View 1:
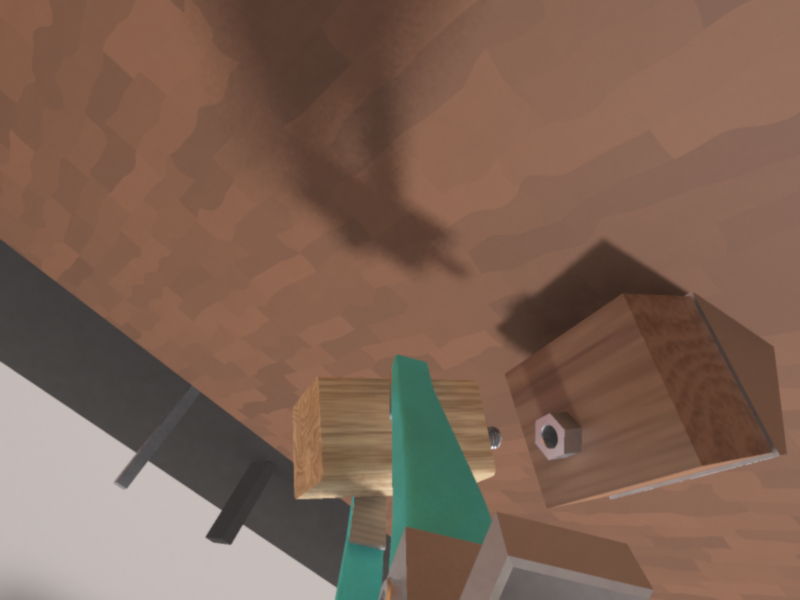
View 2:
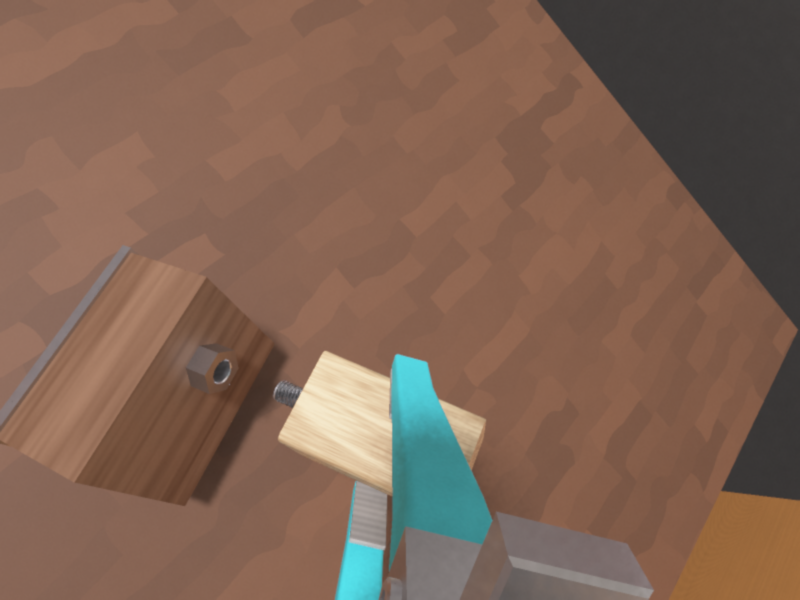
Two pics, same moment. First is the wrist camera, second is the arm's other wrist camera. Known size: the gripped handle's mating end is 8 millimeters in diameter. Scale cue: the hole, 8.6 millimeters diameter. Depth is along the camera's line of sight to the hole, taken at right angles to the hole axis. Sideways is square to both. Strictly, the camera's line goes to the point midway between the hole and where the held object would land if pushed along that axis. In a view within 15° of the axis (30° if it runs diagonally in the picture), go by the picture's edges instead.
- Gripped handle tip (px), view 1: (495, 437)
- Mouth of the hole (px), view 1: (549, 436)
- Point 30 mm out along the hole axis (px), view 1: (484, 444)
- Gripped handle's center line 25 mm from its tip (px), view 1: (436, 438)
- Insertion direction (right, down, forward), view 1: [0.90, 0.02, 0.44]
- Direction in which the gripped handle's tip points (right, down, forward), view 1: [0.90, 0.11, 0.42]
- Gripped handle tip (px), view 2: (279, 390)
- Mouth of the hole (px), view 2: (222, 371)
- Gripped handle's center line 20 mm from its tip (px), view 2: (328, 411)
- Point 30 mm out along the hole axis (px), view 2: (290, 399)
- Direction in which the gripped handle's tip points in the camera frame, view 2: [-0.90, -0.32, 0.28]
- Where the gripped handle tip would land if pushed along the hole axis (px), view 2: (228, 369)
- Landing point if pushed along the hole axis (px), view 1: (544, 431)

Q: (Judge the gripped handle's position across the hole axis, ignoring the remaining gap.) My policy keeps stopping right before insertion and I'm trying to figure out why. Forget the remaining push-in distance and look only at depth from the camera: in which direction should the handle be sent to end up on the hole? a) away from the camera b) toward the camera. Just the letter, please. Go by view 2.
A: b

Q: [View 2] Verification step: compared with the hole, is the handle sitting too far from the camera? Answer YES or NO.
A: YES

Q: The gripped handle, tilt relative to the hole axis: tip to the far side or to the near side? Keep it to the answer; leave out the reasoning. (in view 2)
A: Near side

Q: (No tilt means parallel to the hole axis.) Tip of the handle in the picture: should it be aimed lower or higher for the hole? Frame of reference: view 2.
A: lower

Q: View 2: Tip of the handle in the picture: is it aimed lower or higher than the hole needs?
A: higher

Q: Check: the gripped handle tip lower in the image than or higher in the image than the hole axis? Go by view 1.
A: Higher
